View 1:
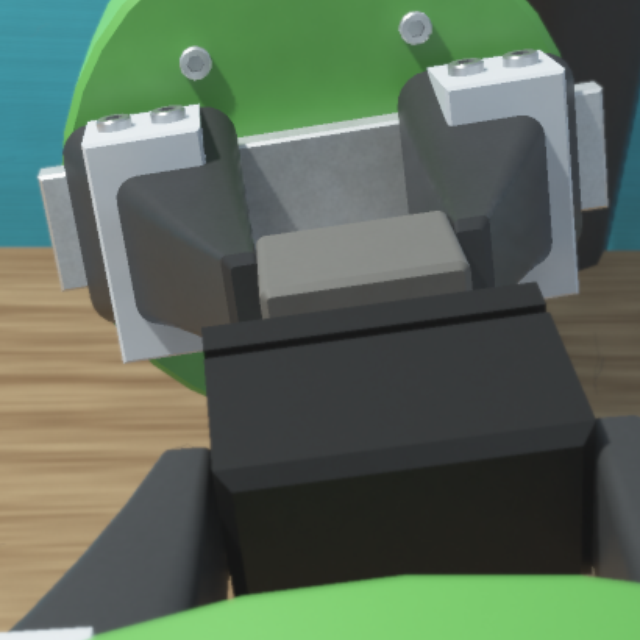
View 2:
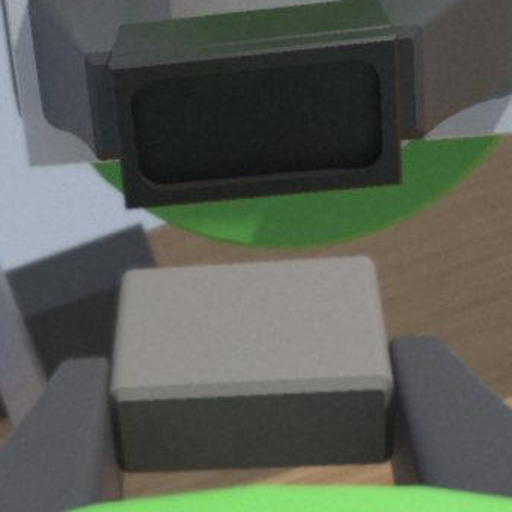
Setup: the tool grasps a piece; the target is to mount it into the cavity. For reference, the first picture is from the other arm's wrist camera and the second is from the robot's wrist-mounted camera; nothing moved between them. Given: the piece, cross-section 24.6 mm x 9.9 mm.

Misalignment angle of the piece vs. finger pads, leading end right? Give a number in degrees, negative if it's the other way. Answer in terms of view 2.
2

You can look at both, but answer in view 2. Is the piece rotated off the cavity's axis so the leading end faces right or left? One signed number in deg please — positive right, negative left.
1

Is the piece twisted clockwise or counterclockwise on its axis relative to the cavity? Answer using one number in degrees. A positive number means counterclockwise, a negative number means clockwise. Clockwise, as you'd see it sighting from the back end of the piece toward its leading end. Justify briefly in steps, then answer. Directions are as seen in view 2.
Across its leading end, its midline runs from [133, 307] to [365, 294]
Matched to the cavity, that would run from [134, 308] to [365, 292]
So it's rolled about 1° clockwise
Answer: -1

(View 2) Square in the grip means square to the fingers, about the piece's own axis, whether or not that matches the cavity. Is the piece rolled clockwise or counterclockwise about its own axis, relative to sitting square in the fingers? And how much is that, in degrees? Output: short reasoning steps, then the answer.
Across its leading end, its midline runs from [133, 307] to [365, 294]
Square in the fingers, that would run from [133, 307] to [365, 294]
So it's rolled about 0°
Answer: 0°

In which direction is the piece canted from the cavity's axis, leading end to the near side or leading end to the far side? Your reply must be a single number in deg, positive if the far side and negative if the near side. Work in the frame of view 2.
-11

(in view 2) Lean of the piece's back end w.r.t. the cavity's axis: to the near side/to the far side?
far side

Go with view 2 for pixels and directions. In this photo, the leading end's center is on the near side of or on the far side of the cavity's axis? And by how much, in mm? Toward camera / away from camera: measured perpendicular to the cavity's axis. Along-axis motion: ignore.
far side, 10.2 mm
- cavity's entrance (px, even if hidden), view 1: [374, 376]
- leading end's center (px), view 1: [368, 316]
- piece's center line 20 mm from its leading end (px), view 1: [354, 260]
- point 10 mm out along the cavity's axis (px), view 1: [361, 321]
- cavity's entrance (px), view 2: [256, 126]
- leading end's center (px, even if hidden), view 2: [248, 300]
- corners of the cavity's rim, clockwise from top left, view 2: [128, 82], [379, 56], [383, 169], [140, 192]
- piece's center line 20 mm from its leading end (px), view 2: [251, 425]
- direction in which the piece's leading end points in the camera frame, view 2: [0.10, -0.58, 0.81]
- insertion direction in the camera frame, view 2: [0.10, -0.41, 0.91]
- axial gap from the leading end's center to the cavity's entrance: 26.5 mm
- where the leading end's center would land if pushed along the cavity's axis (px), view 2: [243, 213]
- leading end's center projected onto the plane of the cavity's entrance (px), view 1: [402, 455]

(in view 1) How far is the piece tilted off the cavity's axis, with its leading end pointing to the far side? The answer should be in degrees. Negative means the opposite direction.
-11

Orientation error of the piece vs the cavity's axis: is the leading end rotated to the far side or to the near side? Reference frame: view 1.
near side

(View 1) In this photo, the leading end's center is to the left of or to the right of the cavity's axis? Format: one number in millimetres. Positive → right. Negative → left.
0.9

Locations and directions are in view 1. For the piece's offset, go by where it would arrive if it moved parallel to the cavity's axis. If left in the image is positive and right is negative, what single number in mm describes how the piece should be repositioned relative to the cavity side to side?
+0.9 mm
